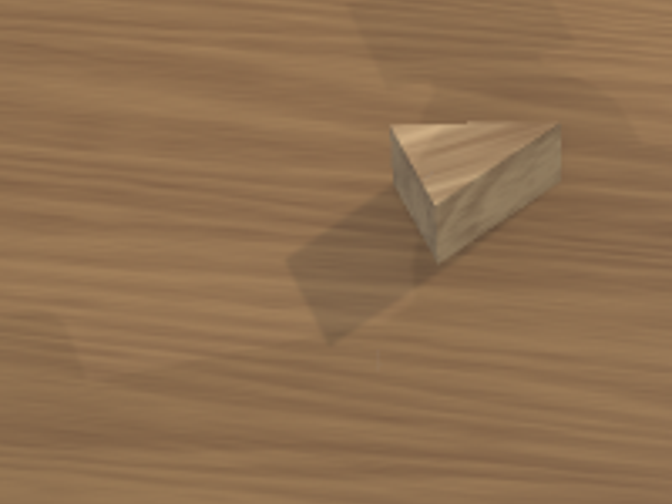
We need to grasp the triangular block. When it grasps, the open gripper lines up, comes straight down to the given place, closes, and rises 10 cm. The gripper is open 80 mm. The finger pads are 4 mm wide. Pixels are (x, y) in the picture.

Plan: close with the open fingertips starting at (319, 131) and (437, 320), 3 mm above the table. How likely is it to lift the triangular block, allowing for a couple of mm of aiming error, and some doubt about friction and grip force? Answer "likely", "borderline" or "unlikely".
unlikely
